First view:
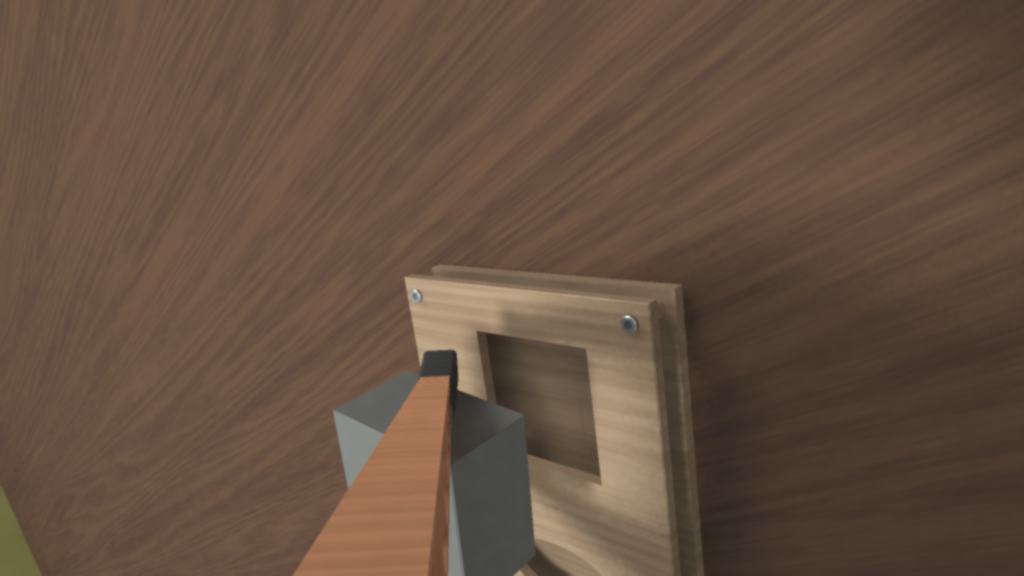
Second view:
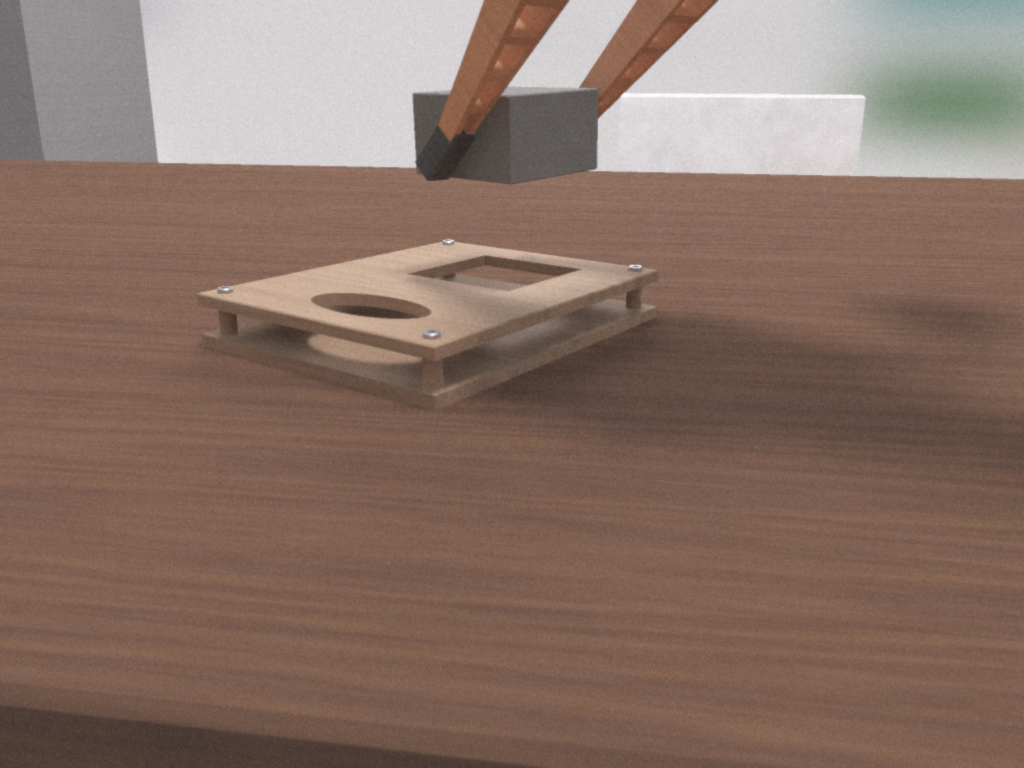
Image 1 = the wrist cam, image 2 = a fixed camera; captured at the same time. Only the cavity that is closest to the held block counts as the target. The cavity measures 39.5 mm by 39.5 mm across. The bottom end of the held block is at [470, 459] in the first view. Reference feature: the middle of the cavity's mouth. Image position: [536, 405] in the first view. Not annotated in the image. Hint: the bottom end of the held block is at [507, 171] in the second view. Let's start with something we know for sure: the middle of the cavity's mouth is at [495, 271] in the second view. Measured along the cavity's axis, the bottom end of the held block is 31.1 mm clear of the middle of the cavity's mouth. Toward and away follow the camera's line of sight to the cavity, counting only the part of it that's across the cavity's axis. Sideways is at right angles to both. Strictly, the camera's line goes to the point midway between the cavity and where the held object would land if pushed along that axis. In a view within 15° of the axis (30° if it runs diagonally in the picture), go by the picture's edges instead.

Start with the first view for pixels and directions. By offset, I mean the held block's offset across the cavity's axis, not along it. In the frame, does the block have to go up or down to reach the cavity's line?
It has to go up in the frame.
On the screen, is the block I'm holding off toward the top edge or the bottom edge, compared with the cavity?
bottom
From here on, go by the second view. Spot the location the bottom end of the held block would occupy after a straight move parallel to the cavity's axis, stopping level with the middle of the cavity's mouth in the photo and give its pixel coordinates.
[507, 273]
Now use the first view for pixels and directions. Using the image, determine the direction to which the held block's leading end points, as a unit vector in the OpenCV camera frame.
[0.65, -0.32, 0.69]
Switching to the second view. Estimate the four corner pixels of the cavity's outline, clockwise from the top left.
[406, 274], [484, 255], [582, 269], [508, 291]
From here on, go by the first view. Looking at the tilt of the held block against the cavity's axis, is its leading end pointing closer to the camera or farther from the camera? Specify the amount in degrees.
Closer, 1°
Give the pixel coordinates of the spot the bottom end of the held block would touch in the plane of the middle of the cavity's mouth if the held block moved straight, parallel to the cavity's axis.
[548, 408]
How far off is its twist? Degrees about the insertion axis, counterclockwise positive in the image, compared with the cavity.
-6
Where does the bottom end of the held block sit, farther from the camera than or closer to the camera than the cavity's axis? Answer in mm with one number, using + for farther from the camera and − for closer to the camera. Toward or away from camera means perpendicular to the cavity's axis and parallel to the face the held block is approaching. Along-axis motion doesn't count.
-3.7
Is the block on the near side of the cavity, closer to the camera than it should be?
Yes
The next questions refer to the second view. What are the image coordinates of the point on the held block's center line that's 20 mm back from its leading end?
[505, 102]
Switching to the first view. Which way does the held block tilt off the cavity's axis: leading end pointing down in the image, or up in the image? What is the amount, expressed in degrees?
Up, 2°
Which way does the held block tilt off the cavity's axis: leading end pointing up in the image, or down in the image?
Up
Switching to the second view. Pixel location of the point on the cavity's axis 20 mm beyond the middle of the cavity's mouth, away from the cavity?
[495, 207]
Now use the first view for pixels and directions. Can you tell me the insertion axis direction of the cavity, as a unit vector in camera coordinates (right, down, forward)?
[0.65, -0.28, 0.70]
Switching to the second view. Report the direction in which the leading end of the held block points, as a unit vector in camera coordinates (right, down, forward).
[0.02, 0.94, 0.35]
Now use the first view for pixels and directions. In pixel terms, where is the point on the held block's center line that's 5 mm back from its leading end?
[456, 469]
